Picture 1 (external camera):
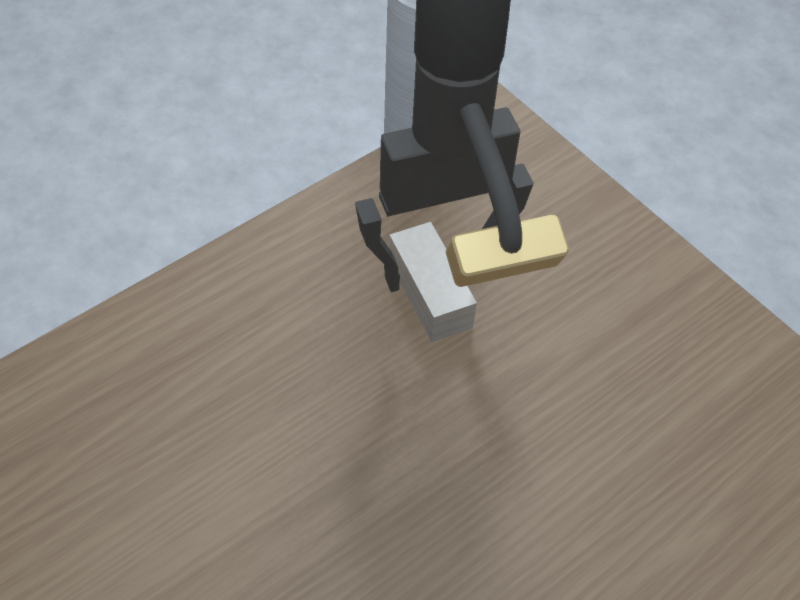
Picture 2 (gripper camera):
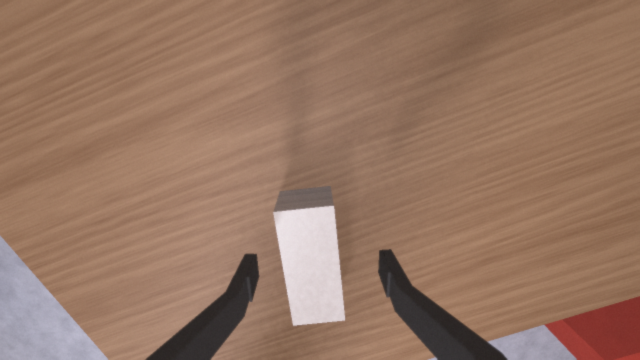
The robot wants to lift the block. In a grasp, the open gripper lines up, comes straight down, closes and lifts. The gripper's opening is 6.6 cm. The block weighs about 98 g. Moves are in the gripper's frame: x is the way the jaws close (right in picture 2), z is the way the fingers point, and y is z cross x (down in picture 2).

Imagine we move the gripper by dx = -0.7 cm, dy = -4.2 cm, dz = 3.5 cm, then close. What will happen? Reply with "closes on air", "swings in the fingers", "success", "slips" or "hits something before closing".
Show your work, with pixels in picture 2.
Open fingertips: (251, 172) and (358, 169)
Their height above the table: 2.2 cm
Way in: clear.
Between the pads: nothing. They close 1.1 cm to the side of it.
Answer: closes on air

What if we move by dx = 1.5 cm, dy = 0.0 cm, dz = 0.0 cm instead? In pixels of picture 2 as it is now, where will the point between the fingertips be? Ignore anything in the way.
(345, 262)

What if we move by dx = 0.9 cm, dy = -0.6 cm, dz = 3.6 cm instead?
(330, 222)

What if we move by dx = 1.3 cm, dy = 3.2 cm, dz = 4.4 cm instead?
(336, 264)

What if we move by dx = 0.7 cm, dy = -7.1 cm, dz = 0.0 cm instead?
(329, 134)
